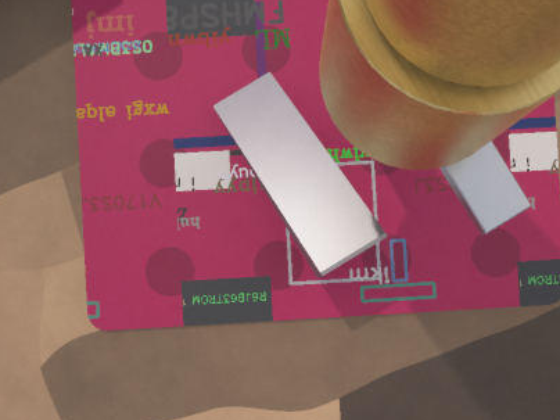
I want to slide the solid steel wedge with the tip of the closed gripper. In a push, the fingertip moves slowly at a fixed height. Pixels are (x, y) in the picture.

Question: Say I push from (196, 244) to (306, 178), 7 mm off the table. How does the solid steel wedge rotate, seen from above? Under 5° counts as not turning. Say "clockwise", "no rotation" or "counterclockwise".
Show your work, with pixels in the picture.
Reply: In the picture, it goes mostly right.
The center of mass is at (309, 195).
The push's line passes above the center of mass.
Pushing right, above the center of mass, turns it clockwise.
Answer: clockwise
